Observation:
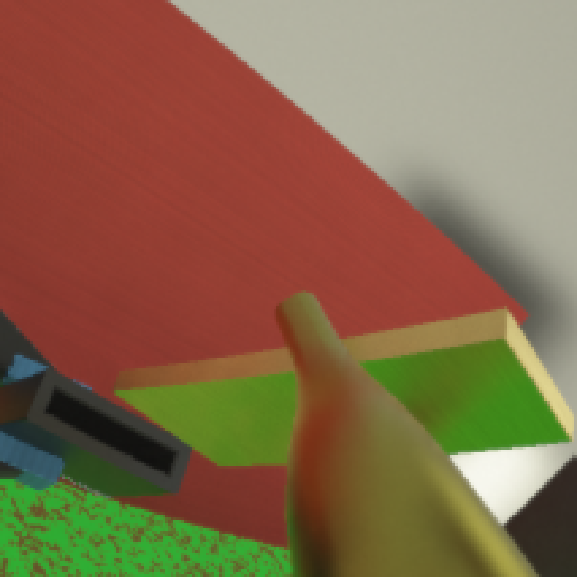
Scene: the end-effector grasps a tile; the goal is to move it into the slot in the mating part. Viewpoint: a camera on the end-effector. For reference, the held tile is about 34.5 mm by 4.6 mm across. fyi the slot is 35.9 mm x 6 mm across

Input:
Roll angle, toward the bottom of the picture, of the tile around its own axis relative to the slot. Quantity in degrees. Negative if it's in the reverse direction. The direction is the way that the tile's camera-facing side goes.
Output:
-1
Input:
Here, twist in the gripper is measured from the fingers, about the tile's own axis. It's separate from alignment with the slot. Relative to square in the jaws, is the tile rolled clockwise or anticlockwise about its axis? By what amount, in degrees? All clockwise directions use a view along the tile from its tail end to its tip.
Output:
18° anticlockwise
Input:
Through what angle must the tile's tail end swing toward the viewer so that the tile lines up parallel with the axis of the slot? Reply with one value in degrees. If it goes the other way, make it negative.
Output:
9
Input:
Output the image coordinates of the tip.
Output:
(171, 421)
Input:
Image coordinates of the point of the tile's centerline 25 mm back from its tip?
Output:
(266, 415)
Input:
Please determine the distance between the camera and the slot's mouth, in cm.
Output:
17.5 cm
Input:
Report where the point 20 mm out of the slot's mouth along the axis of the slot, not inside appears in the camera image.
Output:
(161, 424)
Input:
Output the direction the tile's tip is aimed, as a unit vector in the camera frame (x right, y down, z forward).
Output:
[-0.68, 0.26, 0.69]
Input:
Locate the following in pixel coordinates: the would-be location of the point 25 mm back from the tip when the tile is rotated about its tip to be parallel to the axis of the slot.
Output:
(248, 404)
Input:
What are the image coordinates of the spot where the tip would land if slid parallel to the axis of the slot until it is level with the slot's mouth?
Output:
(115, 433)
